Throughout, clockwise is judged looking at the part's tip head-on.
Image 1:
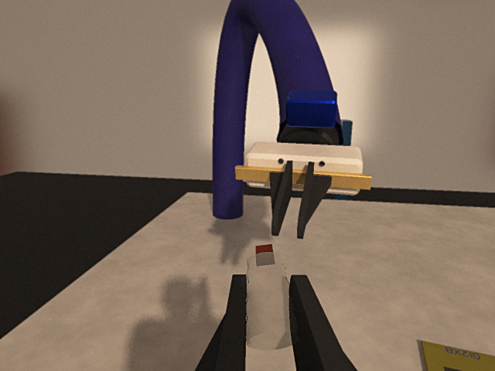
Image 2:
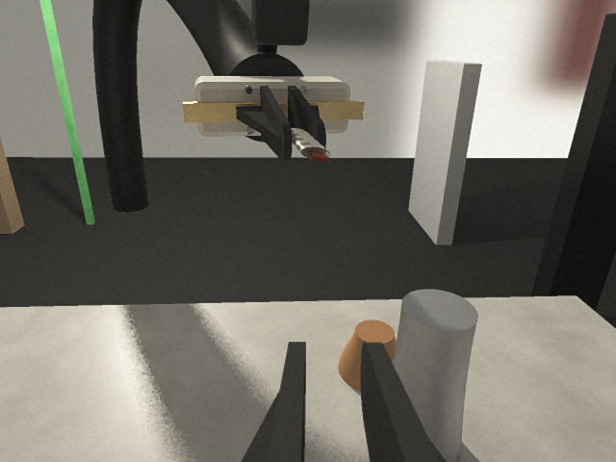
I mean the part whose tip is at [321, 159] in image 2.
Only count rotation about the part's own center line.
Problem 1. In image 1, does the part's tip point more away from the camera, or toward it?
away

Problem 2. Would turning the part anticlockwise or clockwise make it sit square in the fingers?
anticlockwise
